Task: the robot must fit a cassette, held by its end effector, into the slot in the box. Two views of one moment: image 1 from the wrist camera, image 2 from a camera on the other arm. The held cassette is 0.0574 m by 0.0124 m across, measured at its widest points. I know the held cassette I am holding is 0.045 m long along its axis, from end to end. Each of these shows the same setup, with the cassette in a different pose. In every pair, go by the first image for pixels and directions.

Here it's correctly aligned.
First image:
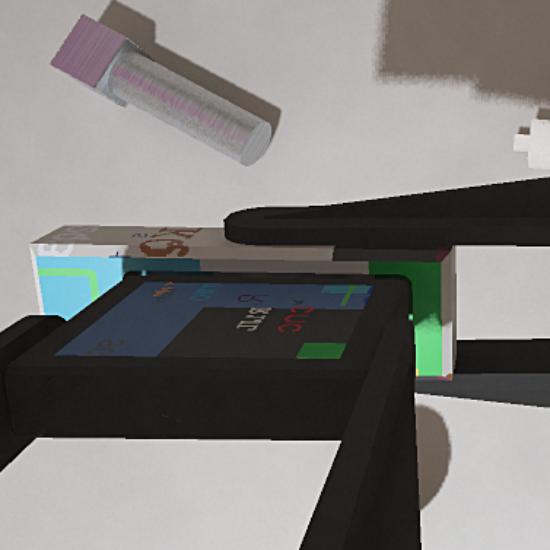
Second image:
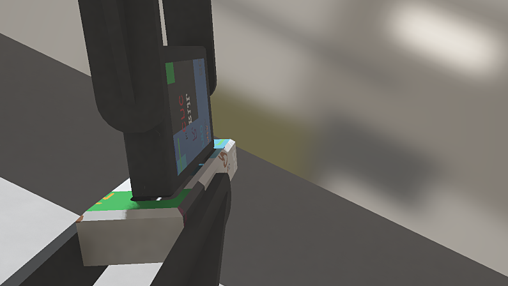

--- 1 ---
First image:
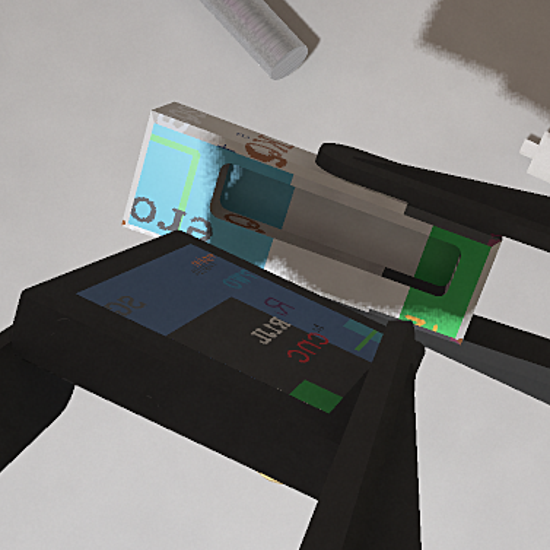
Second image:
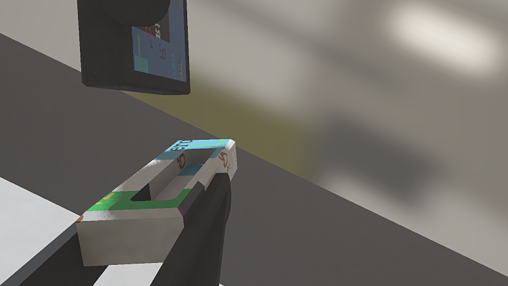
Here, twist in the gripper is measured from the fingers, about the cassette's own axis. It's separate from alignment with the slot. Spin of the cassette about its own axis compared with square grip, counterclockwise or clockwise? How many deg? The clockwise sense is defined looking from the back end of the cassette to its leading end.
Clockwise, 22 degrees
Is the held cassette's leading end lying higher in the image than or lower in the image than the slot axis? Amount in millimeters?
Lower, 8.2 mm
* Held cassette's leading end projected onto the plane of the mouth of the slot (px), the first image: (323, 264)

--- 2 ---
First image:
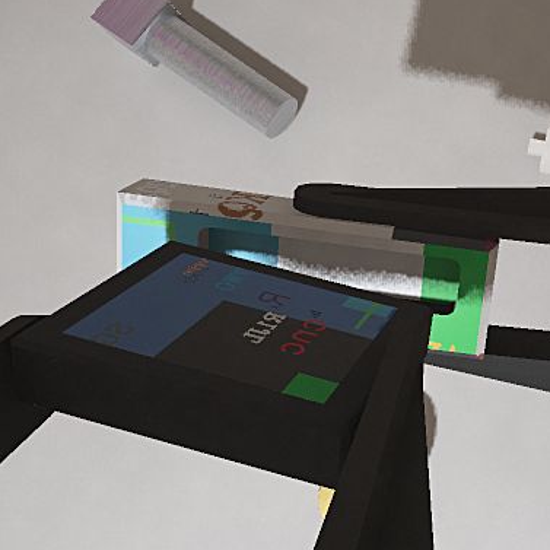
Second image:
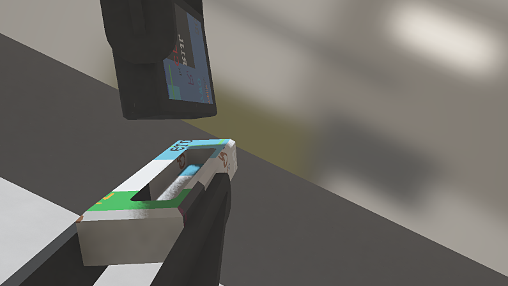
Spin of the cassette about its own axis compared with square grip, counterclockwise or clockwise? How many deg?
Clockwise, 9 degrees
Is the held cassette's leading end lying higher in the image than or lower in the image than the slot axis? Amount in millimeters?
Higher, 1.0 mm
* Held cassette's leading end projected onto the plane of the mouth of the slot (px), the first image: (318, 267)

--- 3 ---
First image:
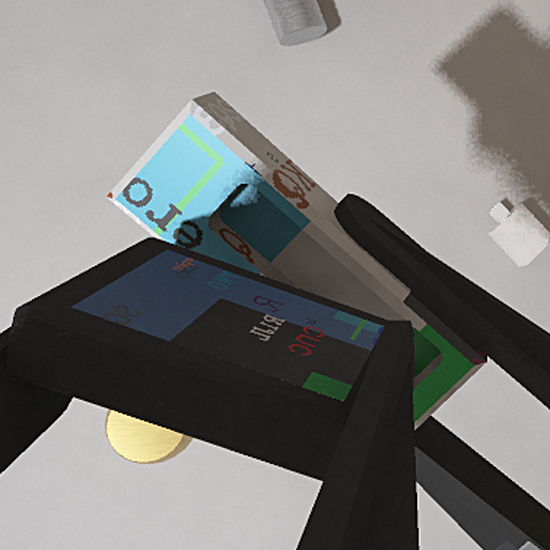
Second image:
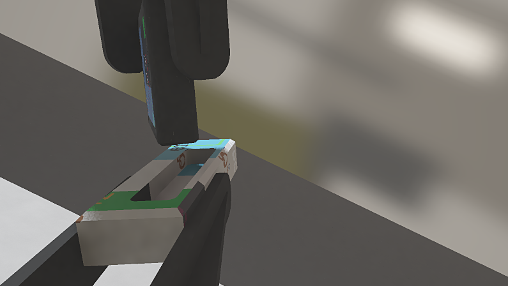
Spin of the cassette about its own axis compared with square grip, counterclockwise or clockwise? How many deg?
Clockwise, 19 degrees
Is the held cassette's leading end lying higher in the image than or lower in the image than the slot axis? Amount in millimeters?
Higher, 1.2 mm
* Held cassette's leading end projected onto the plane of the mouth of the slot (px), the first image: (291, 287)
